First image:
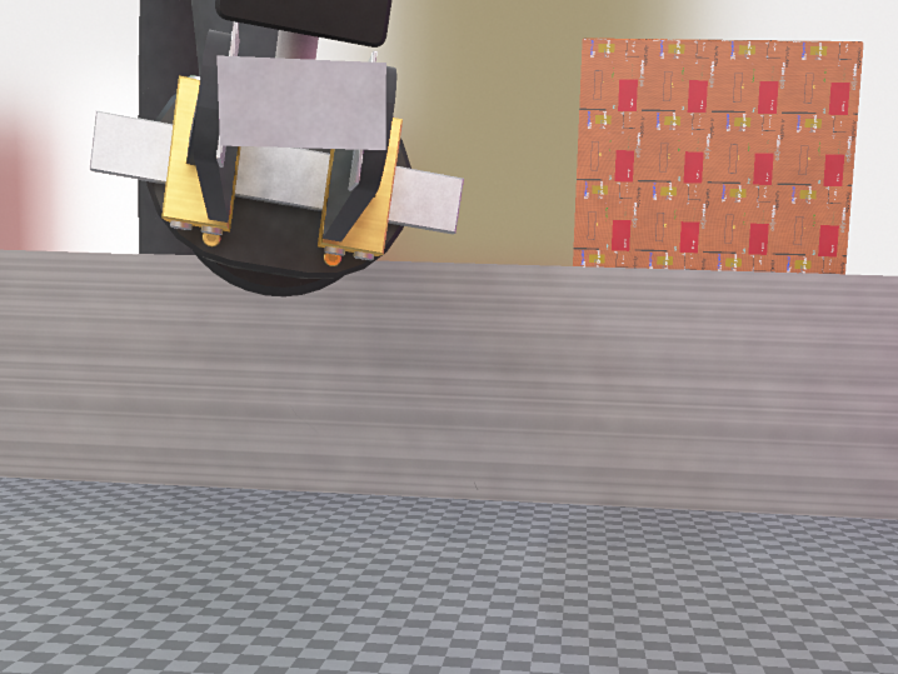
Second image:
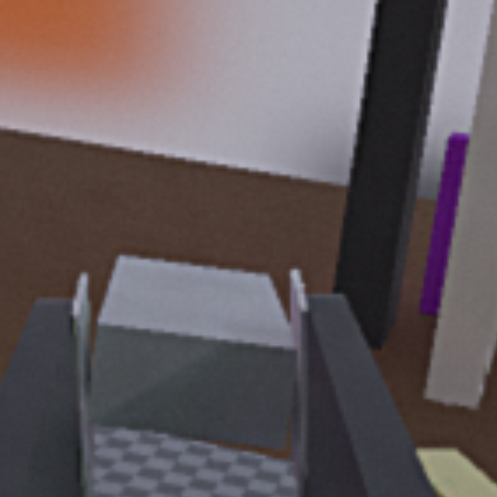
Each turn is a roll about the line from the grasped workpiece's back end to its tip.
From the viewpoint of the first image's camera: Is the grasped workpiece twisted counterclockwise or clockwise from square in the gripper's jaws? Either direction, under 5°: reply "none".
Counterclockwise

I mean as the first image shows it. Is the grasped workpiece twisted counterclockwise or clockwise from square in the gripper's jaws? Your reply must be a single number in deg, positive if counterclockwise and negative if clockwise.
9

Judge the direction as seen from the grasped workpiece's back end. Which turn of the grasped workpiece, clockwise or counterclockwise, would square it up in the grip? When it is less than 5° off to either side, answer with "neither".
Counterclockwise

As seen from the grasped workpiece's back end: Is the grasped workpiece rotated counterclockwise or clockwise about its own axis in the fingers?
Clockwise
